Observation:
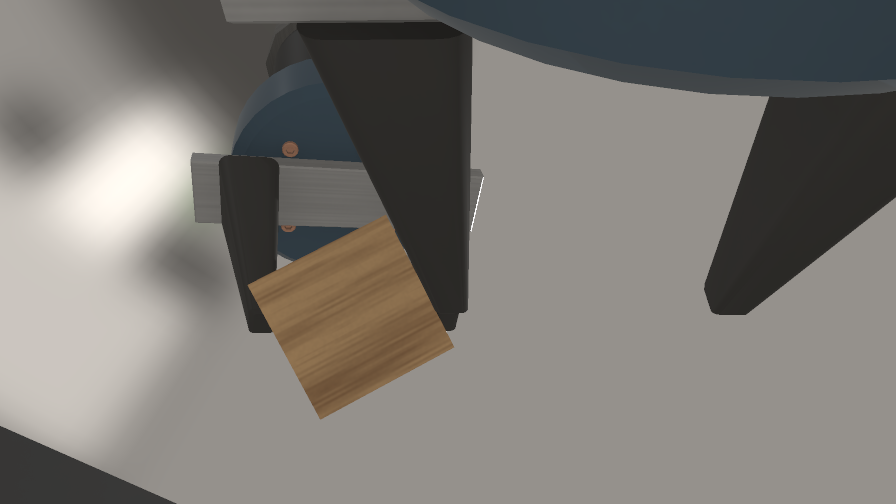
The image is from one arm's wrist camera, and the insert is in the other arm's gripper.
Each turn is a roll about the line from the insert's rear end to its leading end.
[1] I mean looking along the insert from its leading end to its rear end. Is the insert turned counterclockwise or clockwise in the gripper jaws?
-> counterclockwise
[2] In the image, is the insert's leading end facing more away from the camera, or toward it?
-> toward
